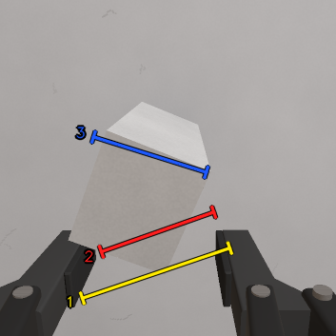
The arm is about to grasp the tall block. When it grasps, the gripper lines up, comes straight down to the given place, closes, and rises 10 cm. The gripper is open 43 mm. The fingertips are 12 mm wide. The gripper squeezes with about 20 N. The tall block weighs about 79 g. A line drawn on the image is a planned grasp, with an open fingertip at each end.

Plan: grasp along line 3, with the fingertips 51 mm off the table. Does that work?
Yes
